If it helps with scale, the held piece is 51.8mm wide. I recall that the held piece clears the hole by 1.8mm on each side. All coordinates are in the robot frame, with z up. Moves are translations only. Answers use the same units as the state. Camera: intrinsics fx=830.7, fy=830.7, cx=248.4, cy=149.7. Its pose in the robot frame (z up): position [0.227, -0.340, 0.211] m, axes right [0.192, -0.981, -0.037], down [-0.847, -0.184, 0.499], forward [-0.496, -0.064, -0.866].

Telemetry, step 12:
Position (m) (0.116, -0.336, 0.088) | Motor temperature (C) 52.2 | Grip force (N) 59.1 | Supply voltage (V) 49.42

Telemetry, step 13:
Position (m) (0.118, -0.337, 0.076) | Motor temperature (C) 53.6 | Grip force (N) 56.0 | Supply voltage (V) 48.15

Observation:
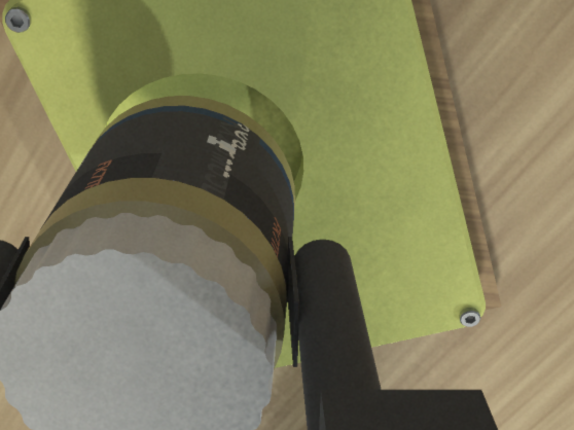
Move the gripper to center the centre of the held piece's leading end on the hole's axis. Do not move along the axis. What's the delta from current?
(-0.005, -0.002, 0.000)
